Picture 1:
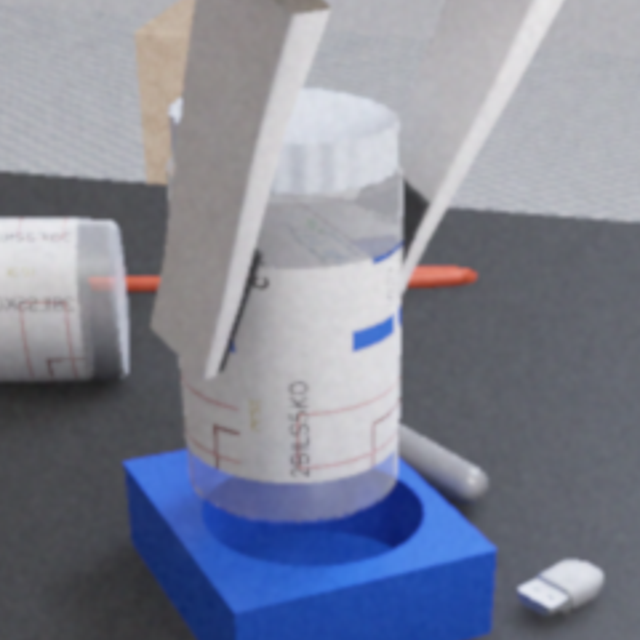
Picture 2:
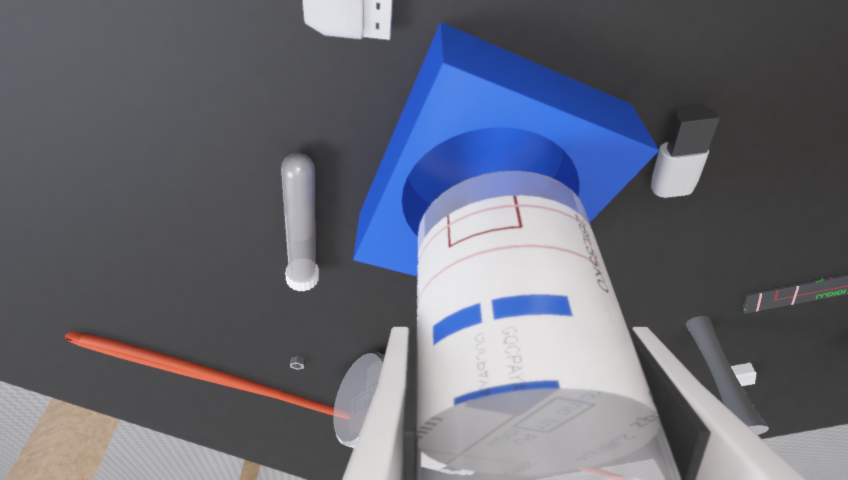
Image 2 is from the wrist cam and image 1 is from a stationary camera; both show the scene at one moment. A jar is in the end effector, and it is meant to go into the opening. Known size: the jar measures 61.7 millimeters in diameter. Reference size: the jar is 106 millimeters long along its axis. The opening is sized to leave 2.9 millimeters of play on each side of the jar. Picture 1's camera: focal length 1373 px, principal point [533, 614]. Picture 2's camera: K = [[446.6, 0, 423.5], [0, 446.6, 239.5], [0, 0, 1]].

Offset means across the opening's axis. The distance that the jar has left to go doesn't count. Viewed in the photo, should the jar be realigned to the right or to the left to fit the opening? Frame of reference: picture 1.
Right
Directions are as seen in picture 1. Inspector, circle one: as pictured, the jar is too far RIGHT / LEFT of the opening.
Left
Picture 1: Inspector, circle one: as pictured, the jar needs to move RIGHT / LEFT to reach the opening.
Right
